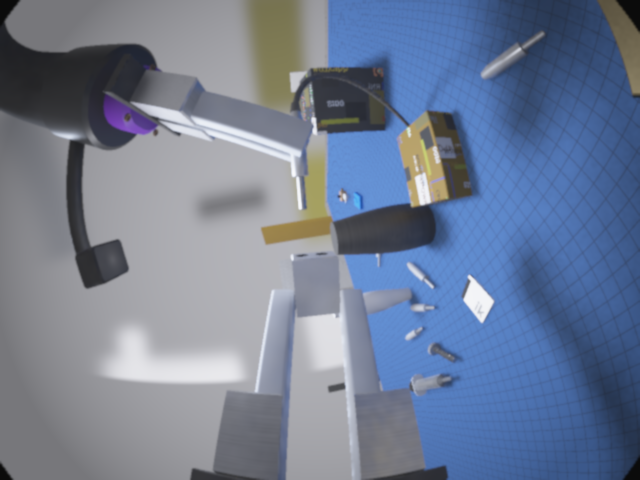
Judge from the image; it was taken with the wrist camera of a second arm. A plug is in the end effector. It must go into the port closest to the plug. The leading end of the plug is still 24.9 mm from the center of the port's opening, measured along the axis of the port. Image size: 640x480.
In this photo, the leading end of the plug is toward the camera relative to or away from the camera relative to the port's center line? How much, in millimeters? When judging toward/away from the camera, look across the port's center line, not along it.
Can't tell exactly from this view: probably between 6 mm toward and 6 mm away. I'd look again from closer, or from another side.
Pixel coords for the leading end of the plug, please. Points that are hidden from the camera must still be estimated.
(303, 209)
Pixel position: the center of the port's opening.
(301, 255)
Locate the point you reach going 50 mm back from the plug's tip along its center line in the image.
(296, 119)
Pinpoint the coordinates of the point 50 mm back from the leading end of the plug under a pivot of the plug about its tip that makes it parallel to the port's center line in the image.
(298, 119)
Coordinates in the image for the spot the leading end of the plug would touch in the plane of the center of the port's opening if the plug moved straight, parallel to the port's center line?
(306, 256)
